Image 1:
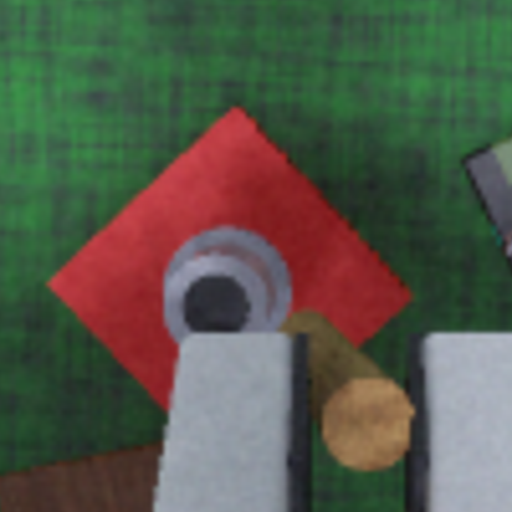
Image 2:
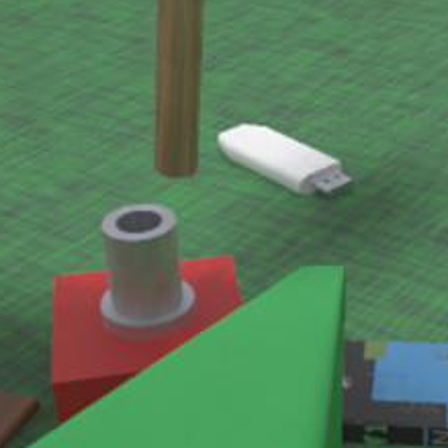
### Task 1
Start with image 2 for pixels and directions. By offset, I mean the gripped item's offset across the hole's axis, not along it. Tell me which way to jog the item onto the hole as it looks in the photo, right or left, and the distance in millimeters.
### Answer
Left, 7.2 millimeters
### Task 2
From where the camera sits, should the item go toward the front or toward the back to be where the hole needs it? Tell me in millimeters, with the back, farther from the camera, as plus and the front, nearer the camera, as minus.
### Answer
+9.3 mm
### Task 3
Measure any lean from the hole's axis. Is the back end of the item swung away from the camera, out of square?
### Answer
No
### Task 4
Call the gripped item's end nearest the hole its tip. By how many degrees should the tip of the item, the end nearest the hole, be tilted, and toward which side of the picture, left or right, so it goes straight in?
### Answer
6° to the right
